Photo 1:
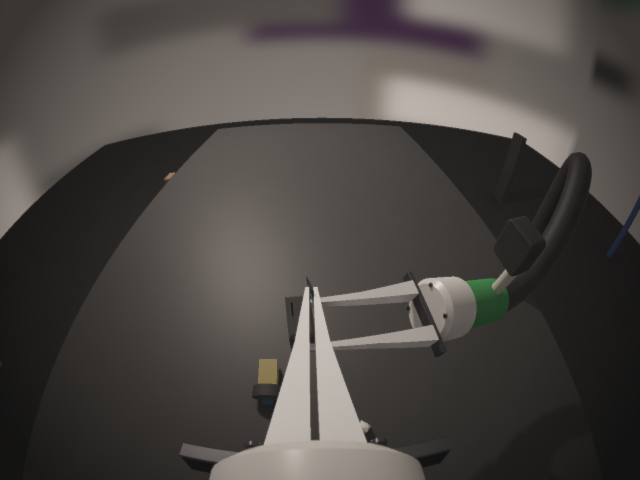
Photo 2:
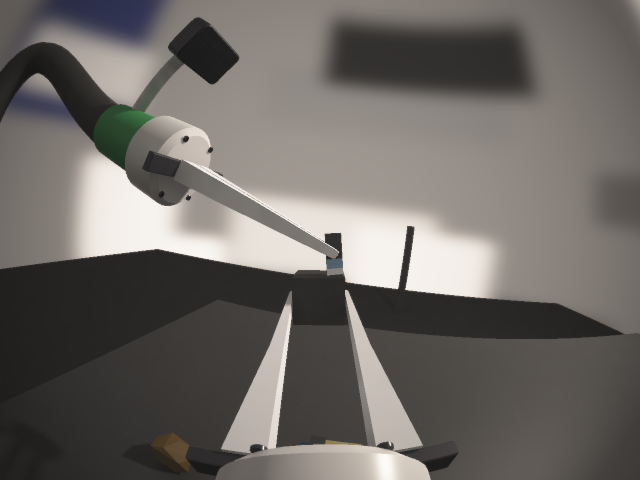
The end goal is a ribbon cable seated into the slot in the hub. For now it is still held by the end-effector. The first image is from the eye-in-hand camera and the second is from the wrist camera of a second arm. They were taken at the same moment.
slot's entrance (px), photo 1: (292, 309)
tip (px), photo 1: (311, 300)
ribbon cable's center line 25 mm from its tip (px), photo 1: (309, 283)
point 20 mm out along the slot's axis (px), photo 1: (290, 295)
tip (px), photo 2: (335, 274)
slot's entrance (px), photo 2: (326, 270)
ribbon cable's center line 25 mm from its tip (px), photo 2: (333, 235)
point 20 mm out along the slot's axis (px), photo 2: (326, 241)
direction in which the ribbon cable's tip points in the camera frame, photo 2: [0.06, 1.00, 0.01]
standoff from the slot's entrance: 0.4 mm
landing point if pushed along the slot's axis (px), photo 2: (335, 275)
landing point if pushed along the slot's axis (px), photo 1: (311, 300)
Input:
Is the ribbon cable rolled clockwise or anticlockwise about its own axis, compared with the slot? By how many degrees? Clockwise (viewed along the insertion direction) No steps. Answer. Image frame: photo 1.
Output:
anticlockwise, 17.5°
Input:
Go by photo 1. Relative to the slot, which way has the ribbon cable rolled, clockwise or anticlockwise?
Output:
anticlockwise
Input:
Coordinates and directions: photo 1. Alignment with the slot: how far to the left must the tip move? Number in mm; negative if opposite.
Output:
14.7
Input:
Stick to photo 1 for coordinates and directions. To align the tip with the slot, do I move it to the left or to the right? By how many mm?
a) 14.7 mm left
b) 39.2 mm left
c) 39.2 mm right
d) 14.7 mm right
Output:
a
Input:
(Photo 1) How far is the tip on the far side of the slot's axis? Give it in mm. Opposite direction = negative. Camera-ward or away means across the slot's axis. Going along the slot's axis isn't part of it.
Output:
6.5
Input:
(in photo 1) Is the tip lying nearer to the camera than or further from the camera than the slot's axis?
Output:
further
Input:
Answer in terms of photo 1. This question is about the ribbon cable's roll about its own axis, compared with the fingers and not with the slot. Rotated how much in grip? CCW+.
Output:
+24.1°
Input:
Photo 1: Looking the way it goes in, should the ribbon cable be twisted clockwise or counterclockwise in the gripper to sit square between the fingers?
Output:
It should be twisted clockwise in the gripper.
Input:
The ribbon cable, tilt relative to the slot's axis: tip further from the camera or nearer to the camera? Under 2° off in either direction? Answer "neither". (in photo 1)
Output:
further
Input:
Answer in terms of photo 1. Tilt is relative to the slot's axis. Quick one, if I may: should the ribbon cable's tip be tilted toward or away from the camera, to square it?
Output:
Toward
